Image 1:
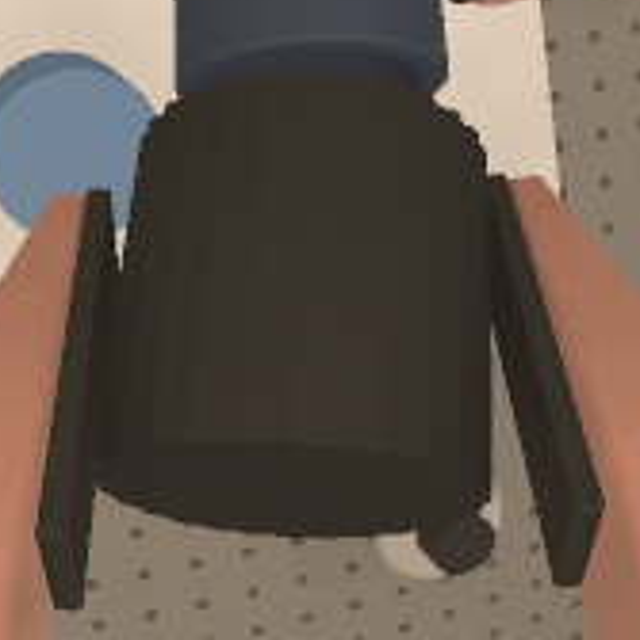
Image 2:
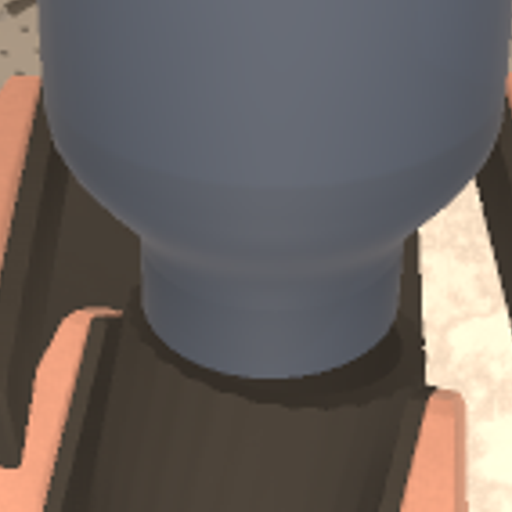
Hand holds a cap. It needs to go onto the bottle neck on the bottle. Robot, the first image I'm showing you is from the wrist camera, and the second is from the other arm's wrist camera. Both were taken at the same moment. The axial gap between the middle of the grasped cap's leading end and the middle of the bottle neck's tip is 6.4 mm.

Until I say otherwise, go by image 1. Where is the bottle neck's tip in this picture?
(312, 90)

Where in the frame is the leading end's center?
(312, 165)

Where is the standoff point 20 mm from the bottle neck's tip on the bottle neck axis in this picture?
(322, 302)

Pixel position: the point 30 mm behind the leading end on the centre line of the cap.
(290, 476)

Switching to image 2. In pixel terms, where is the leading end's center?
(278, 325)

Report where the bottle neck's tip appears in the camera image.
(270, 298)

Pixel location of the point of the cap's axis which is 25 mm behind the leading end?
(233, 499)

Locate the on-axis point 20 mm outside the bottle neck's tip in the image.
(267, 430)

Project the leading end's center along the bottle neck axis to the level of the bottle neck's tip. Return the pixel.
(279, 280)

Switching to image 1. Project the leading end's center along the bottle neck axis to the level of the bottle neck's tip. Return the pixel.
(309, 101)

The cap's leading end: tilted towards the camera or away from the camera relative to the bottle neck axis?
Away

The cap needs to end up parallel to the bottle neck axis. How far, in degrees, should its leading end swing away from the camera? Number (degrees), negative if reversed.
-14

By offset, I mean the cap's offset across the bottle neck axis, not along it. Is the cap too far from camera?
Yes

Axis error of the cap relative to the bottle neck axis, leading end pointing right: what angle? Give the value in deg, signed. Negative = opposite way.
5

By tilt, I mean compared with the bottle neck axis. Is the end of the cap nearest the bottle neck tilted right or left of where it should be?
right
